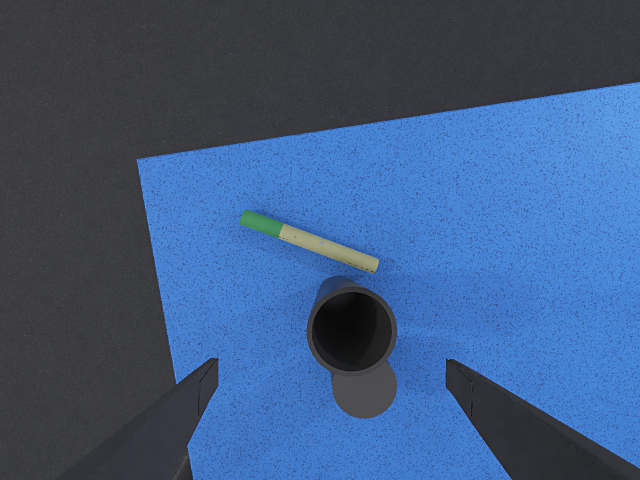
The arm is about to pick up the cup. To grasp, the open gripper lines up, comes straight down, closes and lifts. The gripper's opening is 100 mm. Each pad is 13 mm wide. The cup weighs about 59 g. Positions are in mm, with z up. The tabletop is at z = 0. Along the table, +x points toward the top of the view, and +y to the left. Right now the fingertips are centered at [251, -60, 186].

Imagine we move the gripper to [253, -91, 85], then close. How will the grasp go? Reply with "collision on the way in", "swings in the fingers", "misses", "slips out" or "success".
success

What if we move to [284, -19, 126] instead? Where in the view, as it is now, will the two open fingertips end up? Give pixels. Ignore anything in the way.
[180, 275] and [341, 277]

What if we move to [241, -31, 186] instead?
[153, 393] and [382, 393]
